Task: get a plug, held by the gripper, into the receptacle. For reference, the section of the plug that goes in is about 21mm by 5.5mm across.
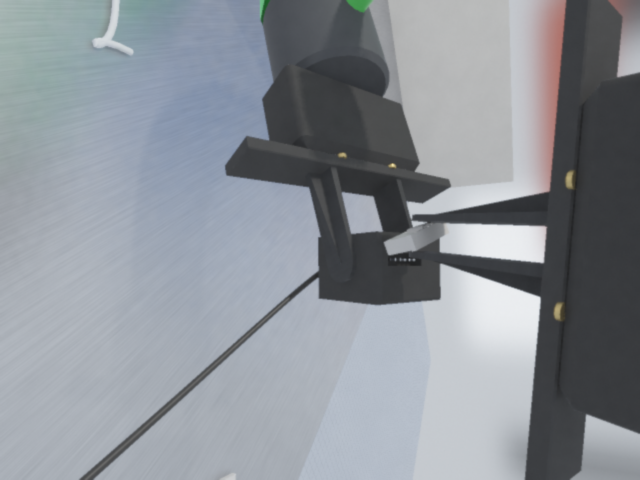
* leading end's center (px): (401, 240)
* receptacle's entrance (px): (405, 259)
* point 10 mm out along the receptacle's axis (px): (424, 259)
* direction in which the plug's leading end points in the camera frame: [-0.58, 0.18, 0.79]
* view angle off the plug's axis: 49 deg
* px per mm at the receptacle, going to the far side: 1.6
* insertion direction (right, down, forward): [-0.59, 0.05, 0.80]
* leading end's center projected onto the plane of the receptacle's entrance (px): (393, 241)
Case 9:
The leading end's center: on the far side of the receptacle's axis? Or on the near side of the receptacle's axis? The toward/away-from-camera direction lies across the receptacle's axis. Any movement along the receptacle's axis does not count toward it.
near side
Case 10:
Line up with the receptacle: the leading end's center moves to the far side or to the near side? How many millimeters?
far side, 6.8 mm
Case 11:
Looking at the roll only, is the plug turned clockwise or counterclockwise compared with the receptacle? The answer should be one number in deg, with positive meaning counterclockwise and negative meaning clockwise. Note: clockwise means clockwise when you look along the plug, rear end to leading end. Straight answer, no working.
20
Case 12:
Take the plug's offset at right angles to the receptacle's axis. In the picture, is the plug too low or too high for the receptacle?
It's too high in the picture.
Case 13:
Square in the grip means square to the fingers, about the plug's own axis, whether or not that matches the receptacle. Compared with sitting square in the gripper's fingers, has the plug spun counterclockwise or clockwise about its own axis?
counterclockwise
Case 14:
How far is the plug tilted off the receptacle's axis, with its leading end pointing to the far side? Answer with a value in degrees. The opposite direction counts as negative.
0
